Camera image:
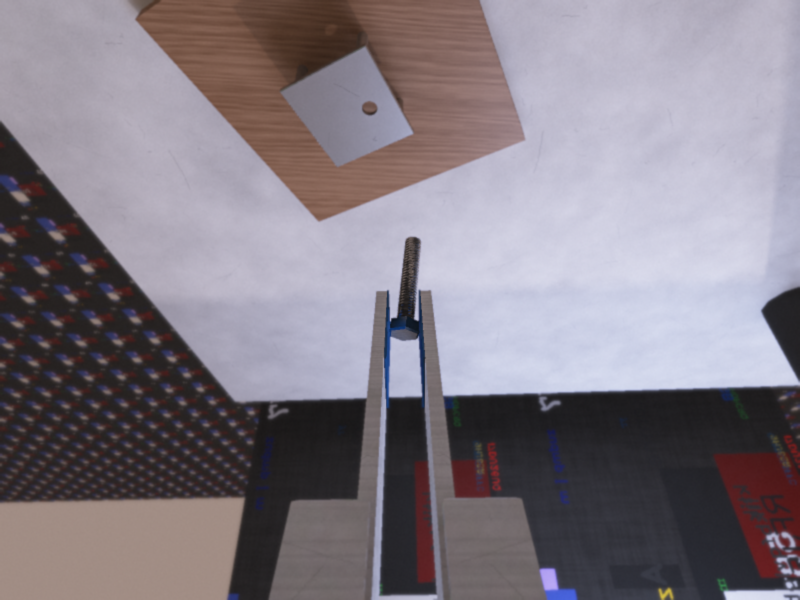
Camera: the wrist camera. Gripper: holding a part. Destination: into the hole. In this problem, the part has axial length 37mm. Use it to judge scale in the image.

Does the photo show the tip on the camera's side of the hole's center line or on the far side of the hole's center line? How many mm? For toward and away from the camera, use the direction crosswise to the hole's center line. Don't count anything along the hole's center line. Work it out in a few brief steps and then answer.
Tip at (413, 240), hole at (369, 108)
Gap along the axis ≈ 82.6 mm
Pushed straight in, it lands at (409, 106)
Its miss has a component of 2.5 px towards the camera
Scale that way ≈ 2.0 px/mm
Offset = 2.5 / 2.0 = 1.2 mm
Answer: Camera's side, 1.2 mm
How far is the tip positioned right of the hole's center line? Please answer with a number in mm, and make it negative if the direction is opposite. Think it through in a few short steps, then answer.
Tip at (413, 240), hole at (369, 108)
Gap along the axis ≈ 82.6 mm
Pushed straight in, it lands at (409, 106)
Its miss has a component of 39.3 px right
Scale that way ≈ 2.19 px/mm
Offset = 39.3 / 2.19 = 17.9 mm
Answer: 17.9
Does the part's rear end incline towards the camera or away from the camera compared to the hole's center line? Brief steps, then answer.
If it were straight, the part would be seen about 47° from end-on
It's seen about 54° from end-on
Its rear end leans 54 - 47 = 7° away from the camera, so its tip points towards the camera
Answer: Away
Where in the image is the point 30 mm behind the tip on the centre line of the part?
(405, 316)
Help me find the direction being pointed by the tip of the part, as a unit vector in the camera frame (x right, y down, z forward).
[0.10, -0.88, 0.47]
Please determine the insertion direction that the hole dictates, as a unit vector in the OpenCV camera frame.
[-0.01, -0.81, 0.58]
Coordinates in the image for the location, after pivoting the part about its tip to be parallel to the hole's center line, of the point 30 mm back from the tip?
(415, 310)
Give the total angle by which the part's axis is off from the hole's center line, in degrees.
9 deg
